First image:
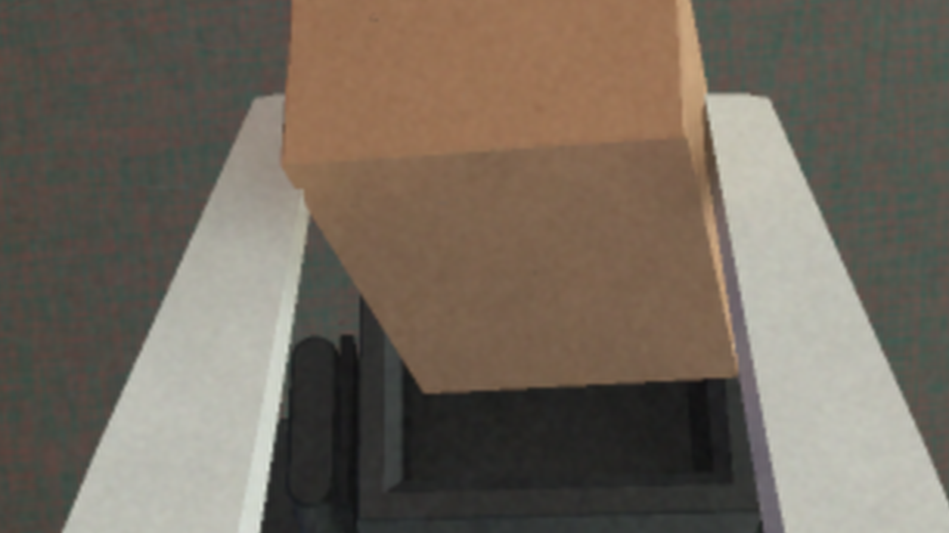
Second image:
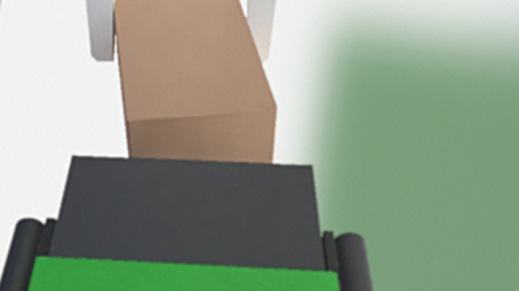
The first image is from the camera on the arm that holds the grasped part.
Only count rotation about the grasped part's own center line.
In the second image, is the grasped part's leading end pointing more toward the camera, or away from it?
Toward
